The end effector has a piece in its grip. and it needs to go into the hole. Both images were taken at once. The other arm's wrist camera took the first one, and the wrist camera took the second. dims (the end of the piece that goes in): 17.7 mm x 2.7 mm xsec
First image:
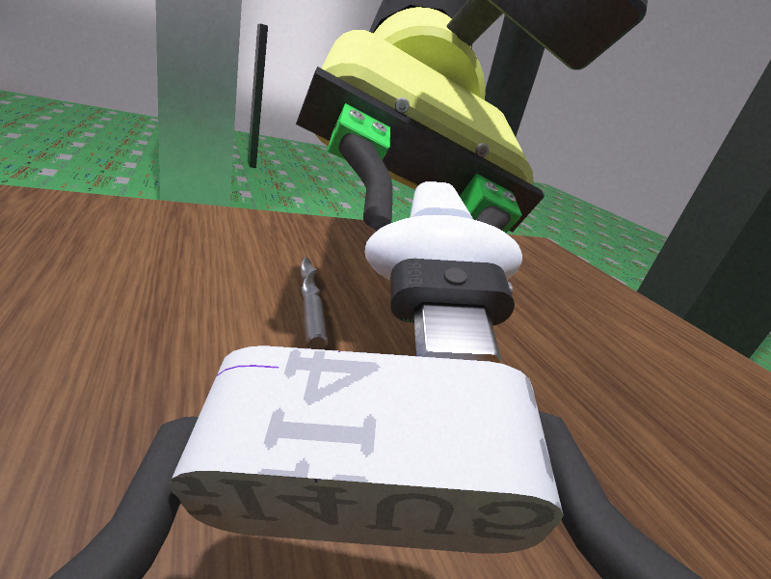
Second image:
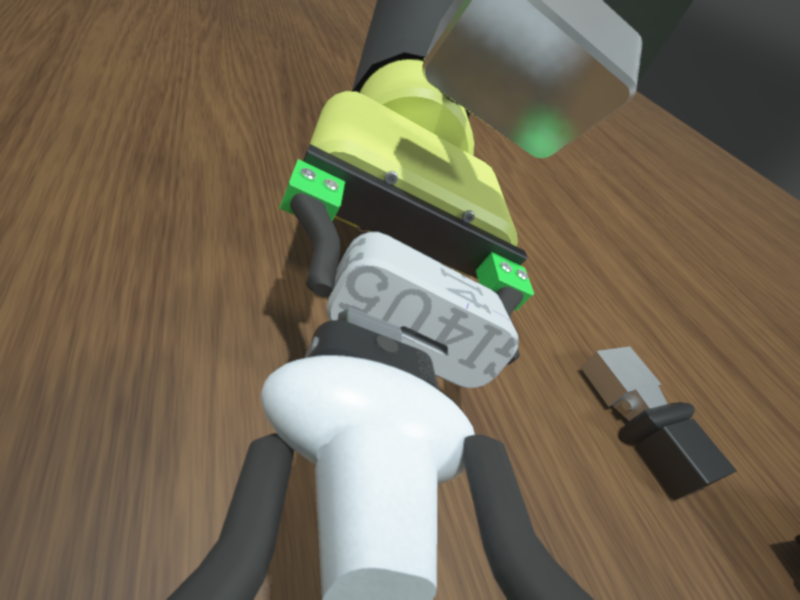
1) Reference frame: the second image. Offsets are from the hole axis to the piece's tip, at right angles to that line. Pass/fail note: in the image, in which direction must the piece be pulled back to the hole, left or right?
Right
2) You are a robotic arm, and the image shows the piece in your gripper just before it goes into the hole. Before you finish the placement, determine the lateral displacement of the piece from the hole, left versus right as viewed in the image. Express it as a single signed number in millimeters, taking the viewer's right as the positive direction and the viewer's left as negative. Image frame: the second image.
-13 mm
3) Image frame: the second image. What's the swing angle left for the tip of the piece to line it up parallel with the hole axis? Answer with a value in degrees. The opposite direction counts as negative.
-2.5
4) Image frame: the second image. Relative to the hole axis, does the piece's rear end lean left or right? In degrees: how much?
Right, 2.5°
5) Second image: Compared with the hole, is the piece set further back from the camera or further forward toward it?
Further forward
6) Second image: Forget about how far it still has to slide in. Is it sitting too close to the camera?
Yes
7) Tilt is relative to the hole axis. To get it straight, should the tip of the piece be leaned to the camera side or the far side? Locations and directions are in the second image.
Lean it 2.1° to the far side.
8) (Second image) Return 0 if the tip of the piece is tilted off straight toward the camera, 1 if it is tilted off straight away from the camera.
0
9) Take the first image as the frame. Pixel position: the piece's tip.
(460, 356)
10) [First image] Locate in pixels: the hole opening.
(369, 399)
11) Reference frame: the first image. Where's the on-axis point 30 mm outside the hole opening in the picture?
(380, 293)
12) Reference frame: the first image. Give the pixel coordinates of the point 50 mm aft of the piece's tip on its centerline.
(437, 221)
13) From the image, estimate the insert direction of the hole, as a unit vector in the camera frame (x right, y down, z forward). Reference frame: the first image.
[-0.06, 0.68, -0.73]
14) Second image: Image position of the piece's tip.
(372, 321)
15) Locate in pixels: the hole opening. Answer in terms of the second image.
(423, 340)
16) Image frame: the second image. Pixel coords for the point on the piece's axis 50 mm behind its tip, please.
(377, 502)
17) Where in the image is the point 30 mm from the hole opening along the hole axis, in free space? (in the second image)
(433, 415)
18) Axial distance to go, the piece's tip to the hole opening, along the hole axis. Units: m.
0.009 m
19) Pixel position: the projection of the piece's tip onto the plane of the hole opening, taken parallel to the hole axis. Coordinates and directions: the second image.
(374, 304)
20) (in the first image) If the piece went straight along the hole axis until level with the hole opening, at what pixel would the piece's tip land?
(464, 395)
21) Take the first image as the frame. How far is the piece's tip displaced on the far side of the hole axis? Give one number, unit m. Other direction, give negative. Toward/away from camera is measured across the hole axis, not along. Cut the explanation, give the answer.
-0.002
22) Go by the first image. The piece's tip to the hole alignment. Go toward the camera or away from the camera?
Away
